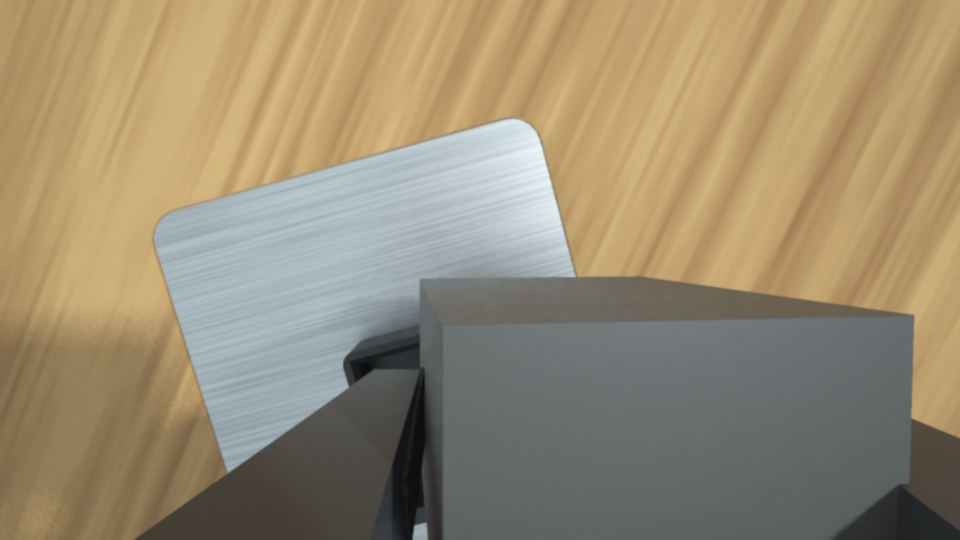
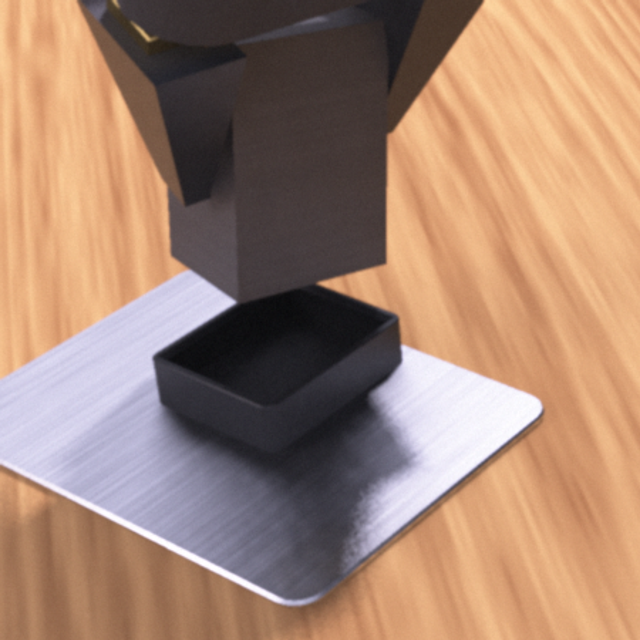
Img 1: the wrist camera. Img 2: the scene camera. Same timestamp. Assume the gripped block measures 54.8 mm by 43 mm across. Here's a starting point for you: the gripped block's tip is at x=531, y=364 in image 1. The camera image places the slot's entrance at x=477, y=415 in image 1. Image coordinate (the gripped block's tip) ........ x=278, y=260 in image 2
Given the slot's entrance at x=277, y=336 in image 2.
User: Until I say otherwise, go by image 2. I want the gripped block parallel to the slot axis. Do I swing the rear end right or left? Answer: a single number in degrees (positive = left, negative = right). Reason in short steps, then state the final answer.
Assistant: Tip at x=278, y=260
50 mm back along its center line: x=275, y=114
If it were straight, that would be at x=261, y=121
The difference has a component of 15.0 px right
At about 3.26 px/mm, that's 15.0 / 3.26 = 4.6 mm
Its rear end leans asin(4.6 / 50) = 5° that way, so its tip points left
Answer: 5
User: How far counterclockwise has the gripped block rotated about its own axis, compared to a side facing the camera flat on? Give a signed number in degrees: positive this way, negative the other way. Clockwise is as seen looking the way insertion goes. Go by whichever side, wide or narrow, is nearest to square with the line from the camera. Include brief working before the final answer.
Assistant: Across its tip, its midline runs from x=203, y=279 to x=350, y=242
Square to the camera, that would run from x=192, y=261 to x=363, y=259
So it's rolled about 31° counterclockwise
Answer: 31
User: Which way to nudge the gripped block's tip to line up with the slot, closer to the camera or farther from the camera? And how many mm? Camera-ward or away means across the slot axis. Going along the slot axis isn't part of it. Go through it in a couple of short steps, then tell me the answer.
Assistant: Image 2: tip at x=278, y=260, slot at x=277, y=336
Image 1: tip at x=531, y=364, slot at x=477, y=415
Let g be the gap along the axis, d the offset away from image 2's camera, and s the offset to the right in image 2
s ≈ 3.5 mm
In image 2 it looks 24.4 mm out along the axis: 0.85 g + 0.53 d = 24.4
In image 1 it looks -12.3 mm out along the axis: 0.32 g - 0.84 d + 0.43 s = -12.3
Solving: g = 14.9 mm, d = 22.1 mm
Answer: 22.1 mm closer
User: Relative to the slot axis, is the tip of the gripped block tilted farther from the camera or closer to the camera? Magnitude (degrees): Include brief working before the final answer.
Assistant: If it were straight, the gripped block would be seen about 60° from end-on
It's seen about 66° from end-on
Its rear end leans 66 - 60 = 6° farther from the camera, so its tip points closer to the camera
Answer: 6° closer
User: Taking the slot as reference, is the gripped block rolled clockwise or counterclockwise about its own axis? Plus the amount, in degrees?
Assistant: 15° clockwise
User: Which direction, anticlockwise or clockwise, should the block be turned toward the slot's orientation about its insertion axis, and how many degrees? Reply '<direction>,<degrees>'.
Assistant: anticlockwise,15
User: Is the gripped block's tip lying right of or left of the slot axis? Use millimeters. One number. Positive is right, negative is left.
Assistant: 3.5
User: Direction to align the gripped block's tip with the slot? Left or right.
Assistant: Left
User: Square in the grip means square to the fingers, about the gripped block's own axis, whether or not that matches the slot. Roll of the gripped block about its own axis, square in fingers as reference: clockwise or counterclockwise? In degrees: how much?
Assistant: 0°
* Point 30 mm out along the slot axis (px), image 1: x=476, y=459
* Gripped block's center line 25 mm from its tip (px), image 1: x=557, y=388
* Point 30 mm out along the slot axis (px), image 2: x=267, y=255
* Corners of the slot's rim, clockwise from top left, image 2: x=165, y=355, x=286, y=279, x=386, y=317, x=267, y=399
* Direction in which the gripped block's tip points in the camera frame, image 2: [-0.06, 0.89, 0.44]
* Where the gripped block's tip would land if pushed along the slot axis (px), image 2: x=283, y=299
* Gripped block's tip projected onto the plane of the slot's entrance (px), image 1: x=527, y=351
